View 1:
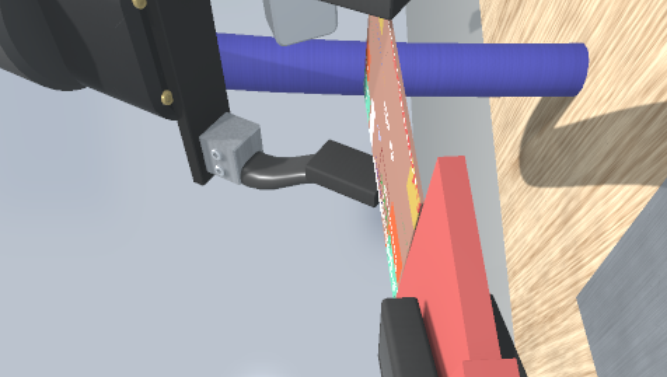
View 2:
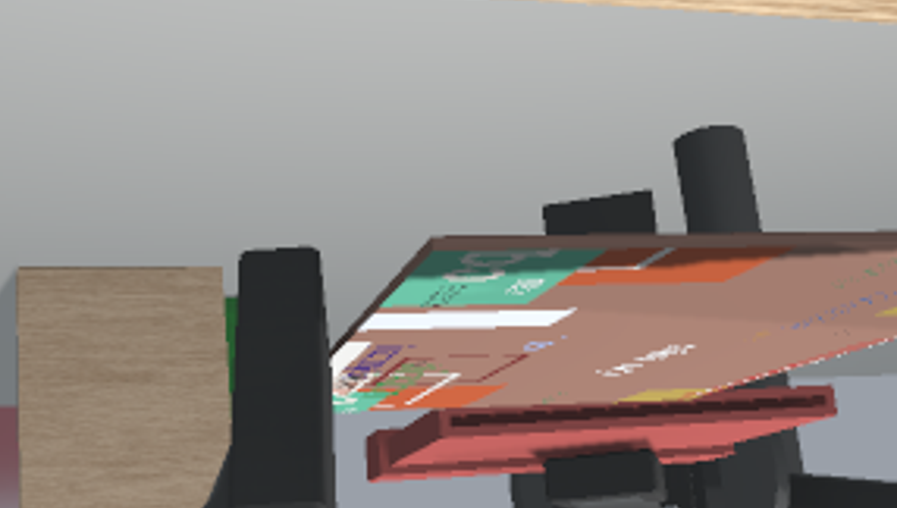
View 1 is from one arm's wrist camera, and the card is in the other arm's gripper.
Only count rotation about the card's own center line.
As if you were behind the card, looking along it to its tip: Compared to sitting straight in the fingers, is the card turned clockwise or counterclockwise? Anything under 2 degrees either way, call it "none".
none
